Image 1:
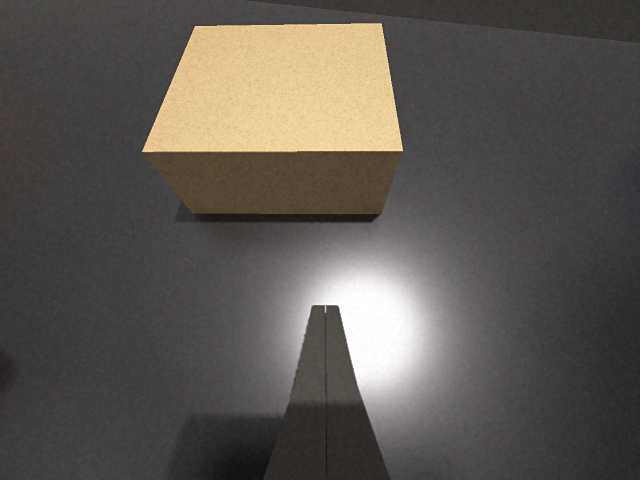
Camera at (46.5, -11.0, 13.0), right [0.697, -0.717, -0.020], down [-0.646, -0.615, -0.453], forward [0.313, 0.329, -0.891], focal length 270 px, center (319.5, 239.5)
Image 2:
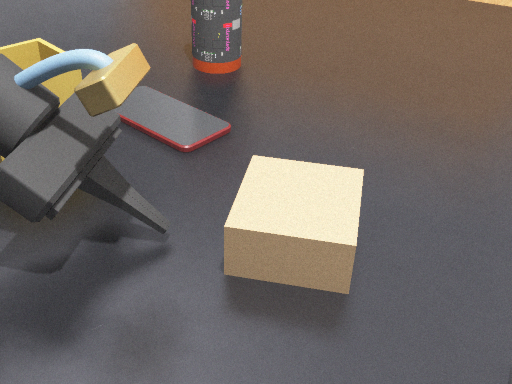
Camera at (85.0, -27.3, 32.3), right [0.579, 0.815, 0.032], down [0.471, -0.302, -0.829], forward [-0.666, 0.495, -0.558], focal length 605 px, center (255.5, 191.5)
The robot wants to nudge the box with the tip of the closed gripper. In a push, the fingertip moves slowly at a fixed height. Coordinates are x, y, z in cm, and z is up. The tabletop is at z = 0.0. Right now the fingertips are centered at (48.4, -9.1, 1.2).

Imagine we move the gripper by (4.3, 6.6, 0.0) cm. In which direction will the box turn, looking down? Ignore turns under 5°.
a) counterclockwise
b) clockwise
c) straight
c

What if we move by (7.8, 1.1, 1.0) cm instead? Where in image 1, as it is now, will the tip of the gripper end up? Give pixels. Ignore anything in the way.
(417, 176)
